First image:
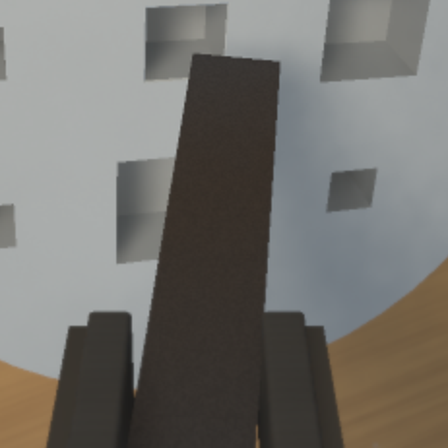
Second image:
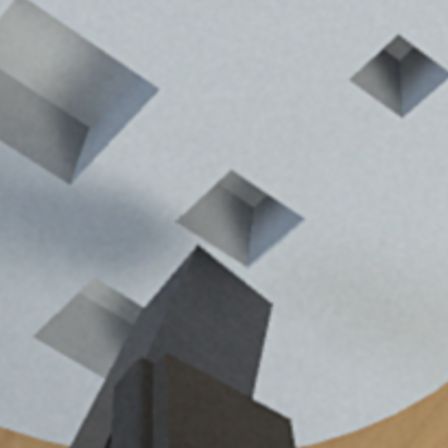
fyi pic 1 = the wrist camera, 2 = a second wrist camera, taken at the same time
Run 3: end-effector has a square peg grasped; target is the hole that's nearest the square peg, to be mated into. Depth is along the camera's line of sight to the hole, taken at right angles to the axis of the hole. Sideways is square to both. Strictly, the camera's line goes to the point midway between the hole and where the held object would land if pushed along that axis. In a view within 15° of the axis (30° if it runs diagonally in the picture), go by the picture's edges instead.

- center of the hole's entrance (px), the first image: [186, 43]
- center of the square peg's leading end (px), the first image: [234, 88]
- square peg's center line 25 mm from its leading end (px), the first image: [220, 210]
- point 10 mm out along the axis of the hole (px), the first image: [198, 70]
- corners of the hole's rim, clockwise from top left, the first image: [146, 8], [227, 4], [223, 76], [145, 81]
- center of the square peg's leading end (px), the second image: [206, 307]
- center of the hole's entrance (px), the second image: [239, 221]
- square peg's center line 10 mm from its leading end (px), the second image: [196, 334]
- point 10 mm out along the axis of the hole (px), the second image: [232, 265]
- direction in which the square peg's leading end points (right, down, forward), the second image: [0.16, -0.19, 0.97]
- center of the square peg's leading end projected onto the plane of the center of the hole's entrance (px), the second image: [217, 235]
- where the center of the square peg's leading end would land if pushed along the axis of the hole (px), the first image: [212, 44]

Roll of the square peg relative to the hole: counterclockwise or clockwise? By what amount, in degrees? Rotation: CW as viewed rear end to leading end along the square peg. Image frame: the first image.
2° counterclockwise

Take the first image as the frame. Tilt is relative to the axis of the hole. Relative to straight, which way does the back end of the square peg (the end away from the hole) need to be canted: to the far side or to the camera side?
Camera side

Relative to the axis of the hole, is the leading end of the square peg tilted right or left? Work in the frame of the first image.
right

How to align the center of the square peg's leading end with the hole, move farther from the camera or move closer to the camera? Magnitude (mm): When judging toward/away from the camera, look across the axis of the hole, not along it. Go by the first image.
2.6 mm closer

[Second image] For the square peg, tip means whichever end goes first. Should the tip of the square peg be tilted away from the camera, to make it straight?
No

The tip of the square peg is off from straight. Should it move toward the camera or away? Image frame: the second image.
toward
